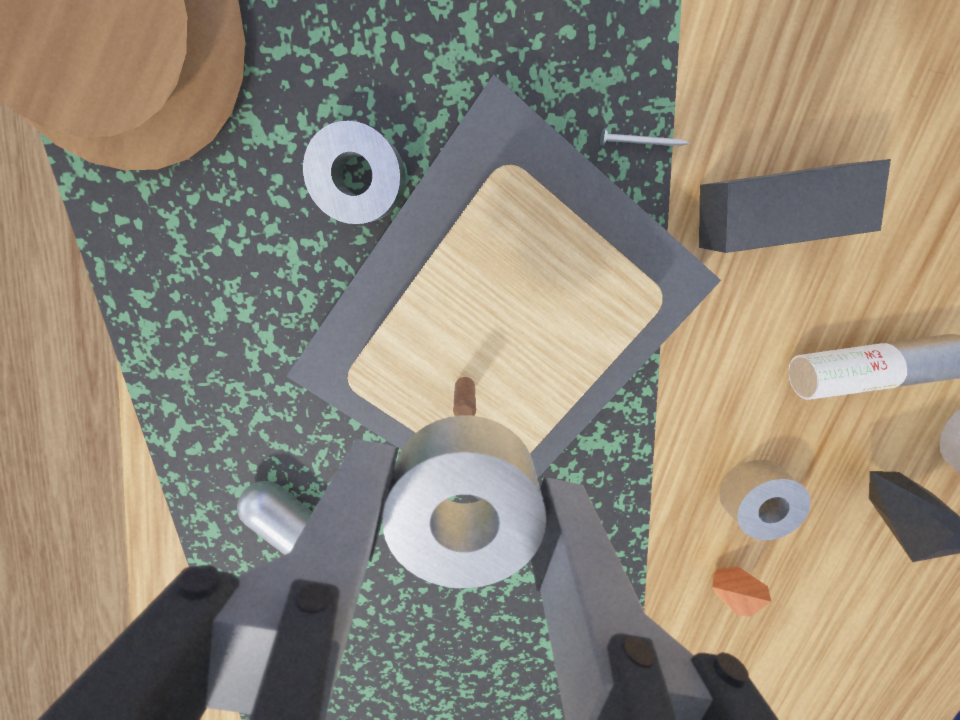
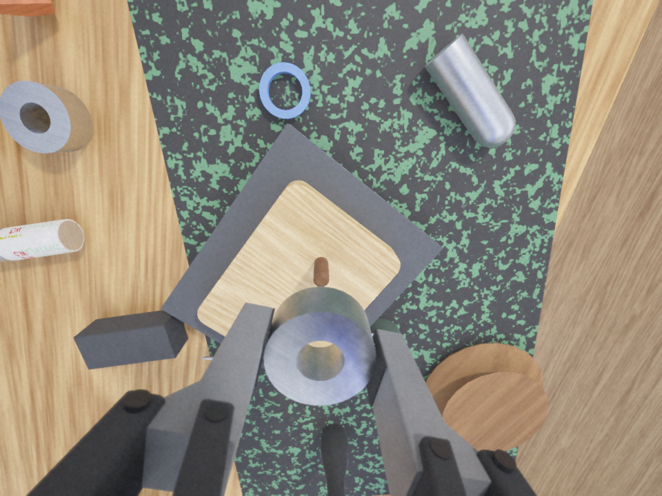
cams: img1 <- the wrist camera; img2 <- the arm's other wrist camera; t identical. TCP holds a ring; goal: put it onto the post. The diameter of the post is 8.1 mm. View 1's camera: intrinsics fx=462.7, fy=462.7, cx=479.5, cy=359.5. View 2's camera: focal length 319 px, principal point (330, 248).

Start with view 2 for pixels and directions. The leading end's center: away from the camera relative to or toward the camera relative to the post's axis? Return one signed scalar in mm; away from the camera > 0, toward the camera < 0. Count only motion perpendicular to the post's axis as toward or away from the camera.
0.8
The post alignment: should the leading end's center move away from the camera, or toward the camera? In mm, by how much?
0.8 mm toward
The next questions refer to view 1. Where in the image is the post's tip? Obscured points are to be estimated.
(464, 412)
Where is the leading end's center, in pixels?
(464, 478)
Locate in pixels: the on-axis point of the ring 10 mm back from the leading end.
(464, 502)
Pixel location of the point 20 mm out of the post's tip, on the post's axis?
(464, 440)
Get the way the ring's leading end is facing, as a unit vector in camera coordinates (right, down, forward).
[-0.03, -0.33, 0.94]
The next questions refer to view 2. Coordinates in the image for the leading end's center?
(320, 329)
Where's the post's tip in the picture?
(321, 280)
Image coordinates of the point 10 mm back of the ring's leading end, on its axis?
(320, 346)
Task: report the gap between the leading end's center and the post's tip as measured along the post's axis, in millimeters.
41.4
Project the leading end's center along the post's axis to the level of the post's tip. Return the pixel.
(320, 282)
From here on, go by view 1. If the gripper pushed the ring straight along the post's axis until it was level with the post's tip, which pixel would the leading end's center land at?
(465, 409)
